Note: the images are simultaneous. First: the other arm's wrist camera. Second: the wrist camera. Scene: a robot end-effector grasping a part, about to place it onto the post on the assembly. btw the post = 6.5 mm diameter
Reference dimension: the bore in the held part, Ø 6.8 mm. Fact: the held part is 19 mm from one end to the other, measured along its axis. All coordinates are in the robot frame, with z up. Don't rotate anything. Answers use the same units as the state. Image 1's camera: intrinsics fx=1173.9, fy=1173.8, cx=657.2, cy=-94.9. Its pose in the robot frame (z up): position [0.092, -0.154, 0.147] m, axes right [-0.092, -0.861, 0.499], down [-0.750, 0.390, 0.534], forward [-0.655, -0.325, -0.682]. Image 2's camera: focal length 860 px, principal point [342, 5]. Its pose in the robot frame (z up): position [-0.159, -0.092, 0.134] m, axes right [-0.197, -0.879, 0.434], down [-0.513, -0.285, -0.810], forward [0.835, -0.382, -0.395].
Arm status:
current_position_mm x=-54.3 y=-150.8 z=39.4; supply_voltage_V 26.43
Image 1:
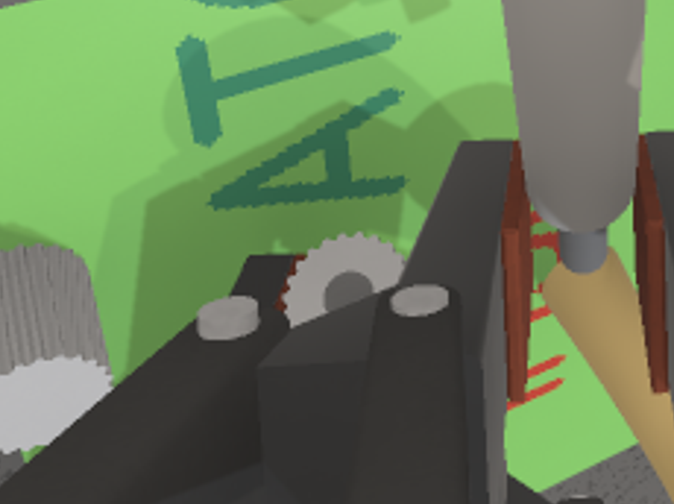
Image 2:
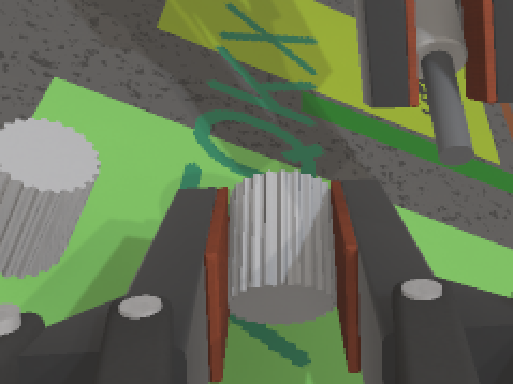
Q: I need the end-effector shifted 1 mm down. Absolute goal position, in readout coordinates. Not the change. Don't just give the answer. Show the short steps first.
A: Now at x=-54.3 y=-150.8 z=39.4
Move by x=0.0 y=0.0 z=-1.0
x: -54.3 + 0.0 = -54.3
y: -150.8 + 0.0 = -150.8
z: 39.4 - 1.0 = 38.4
=> x=-54.3 y=-150.8 z=38.4
